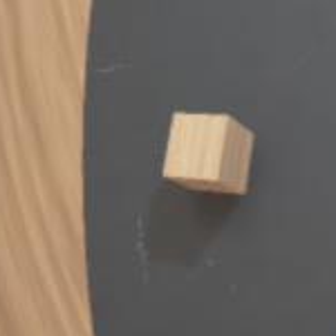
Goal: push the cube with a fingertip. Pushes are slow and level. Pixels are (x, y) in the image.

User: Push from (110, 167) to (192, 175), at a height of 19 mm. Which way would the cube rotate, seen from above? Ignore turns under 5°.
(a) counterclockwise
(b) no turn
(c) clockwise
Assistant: a

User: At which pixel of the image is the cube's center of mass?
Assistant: (209, 154)

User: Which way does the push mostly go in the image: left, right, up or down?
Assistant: right
